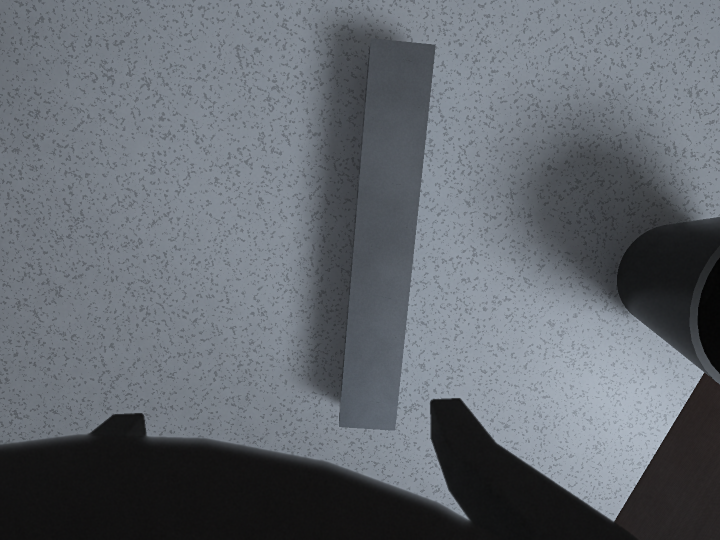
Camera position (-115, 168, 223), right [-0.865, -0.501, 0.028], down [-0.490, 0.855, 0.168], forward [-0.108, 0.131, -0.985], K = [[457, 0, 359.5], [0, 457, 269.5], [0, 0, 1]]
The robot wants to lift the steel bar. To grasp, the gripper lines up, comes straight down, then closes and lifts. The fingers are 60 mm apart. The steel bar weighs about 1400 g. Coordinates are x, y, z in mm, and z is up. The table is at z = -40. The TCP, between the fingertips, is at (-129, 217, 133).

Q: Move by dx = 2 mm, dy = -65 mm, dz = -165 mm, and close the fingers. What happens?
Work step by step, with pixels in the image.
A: Open fingertips: (324, 179) and (434, 175)
Their height above the table: 8 mm
Way in: clear.
The fingers overlap it by 19 mm from their tips.
Width at the pads: 31 mm
Once gripped, the pads press on it about 5° from head-on.
Weight: about 1400 g
Center of mass: (382, 245), 37 mm horizontally from the middle of where it's gripped
That's more twist than the pads can resist.
Answer: It swings in the fingers, since they grip too far from its center of mass.

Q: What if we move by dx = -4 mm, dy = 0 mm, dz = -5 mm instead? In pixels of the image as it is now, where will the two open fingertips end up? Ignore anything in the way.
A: (171, 428) and (439, 415)

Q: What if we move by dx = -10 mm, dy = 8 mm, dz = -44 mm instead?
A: (225, 394) and (418, 385)

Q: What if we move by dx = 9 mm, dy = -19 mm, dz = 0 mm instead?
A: (147, 338) and (442, 325)

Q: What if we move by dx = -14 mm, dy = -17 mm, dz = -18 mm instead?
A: (259, 366) and (499, 355)

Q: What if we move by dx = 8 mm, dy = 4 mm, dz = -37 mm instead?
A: (169, 365) and (376, 356)

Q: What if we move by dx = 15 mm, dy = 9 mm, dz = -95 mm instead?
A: (203, 316) and (348, 310)
